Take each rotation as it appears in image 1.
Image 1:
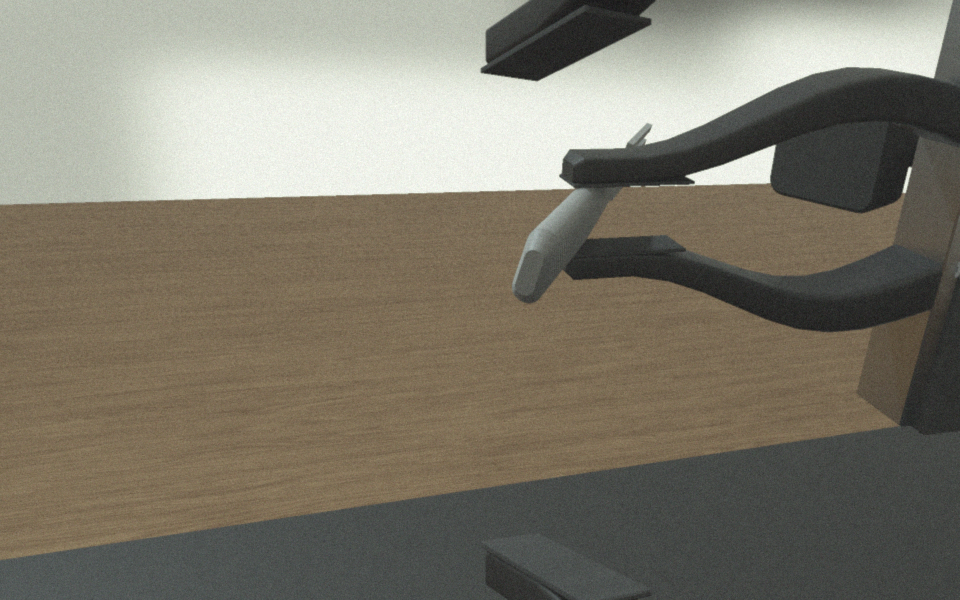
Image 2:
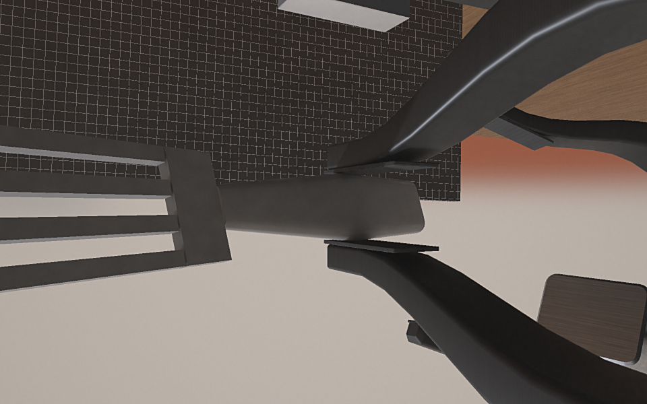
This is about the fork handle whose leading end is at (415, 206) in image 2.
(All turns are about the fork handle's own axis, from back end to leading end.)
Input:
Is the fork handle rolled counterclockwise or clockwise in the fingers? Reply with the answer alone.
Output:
clockwise
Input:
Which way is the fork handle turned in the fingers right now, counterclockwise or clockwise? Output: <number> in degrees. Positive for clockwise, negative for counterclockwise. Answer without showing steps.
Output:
+15
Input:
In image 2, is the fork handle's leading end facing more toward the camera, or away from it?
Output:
away
